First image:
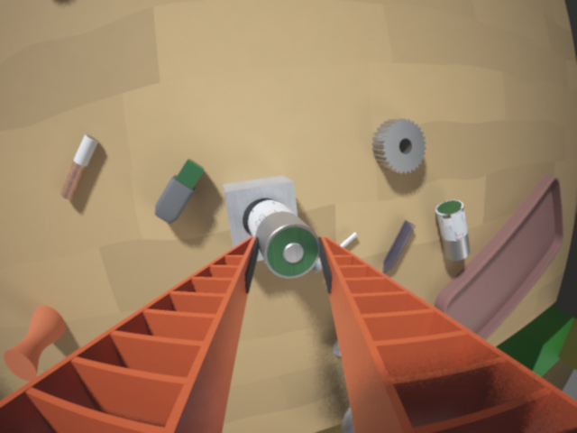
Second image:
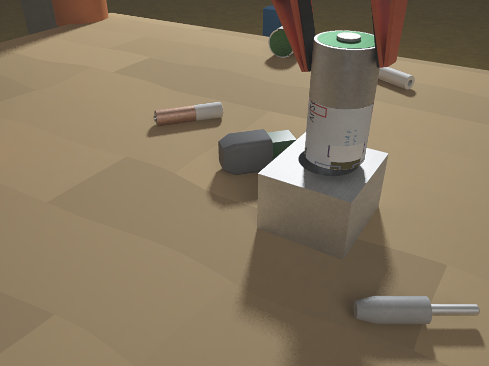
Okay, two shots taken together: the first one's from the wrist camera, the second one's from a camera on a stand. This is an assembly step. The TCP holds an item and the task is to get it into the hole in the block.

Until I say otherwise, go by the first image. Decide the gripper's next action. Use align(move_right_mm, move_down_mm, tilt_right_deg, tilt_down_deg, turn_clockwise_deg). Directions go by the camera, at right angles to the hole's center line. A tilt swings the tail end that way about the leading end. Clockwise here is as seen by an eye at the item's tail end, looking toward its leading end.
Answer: align(-2.7, -0.3, 0, 0, 0)
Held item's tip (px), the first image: (270, 221)
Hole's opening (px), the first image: (264, 219)
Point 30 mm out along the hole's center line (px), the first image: (274, 235)
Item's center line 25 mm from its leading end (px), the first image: (279, 234)
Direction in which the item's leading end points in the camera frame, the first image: [-0.26, -0.26, 0.93]
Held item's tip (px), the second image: (334, 155)
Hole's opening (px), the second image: (328, 160)
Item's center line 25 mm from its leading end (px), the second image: (340, 101)
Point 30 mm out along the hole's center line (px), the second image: (335, 96)
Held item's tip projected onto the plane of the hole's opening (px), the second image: (333, 162)
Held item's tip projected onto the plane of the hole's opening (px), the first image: (268, 219)
